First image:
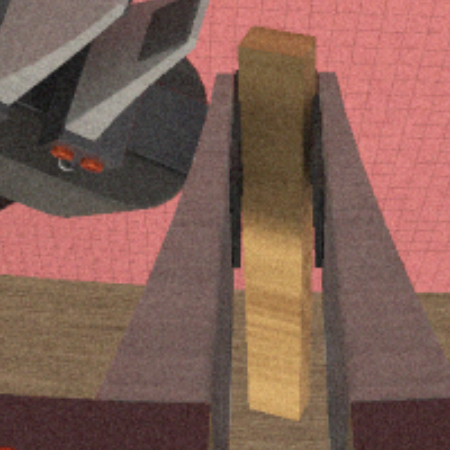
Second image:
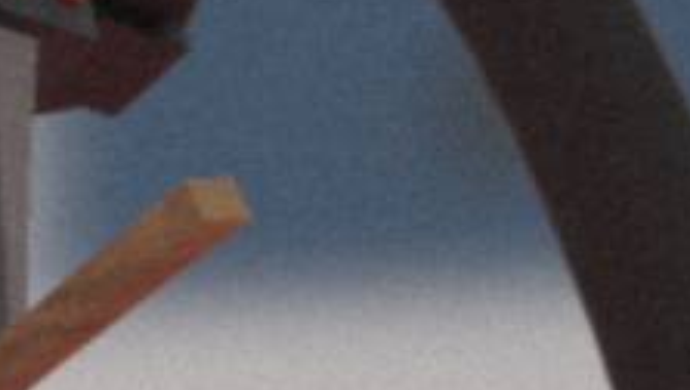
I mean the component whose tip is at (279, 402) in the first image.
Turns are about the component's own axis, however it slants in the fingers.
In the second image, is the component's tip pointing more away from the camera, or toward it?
Toward

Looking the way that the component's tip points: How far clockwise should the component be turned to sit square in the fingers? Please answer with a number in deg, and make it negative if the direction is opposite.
-20

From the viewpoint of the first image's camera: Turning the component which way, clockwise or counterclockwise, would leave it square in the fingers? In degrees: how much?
Counterclockwise, 20 deg

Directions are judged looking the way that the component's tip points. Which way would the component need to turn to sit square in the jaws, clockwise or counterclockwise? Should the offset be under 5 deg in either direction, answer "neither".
Counterclockwise
